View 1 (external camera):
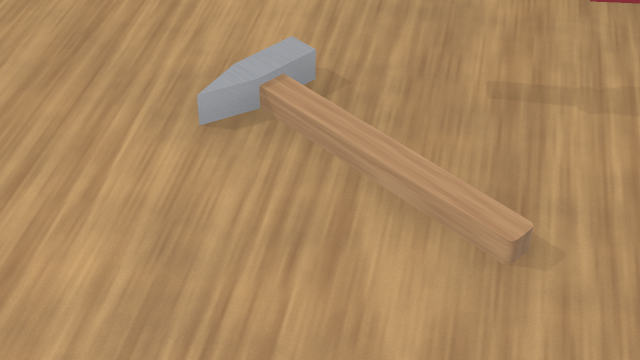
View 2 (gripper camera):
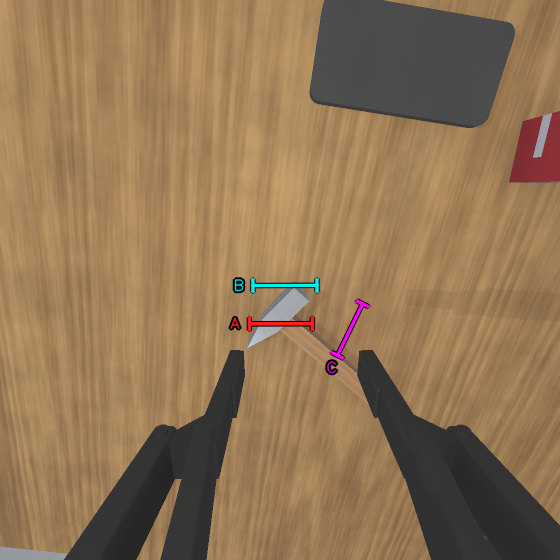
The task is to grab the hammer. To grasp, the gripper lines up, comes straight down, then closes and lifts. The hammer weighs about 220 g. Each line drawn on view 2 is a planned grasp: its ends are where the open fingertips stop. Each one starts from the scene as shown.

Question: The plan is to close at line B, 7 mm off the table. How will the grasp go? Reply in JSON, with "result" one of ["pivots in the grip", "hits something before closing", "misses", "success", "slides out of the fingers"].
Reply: {"result": "slides out of the fingers"}

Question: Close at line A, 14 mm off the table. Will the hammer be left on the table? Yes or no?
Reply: No
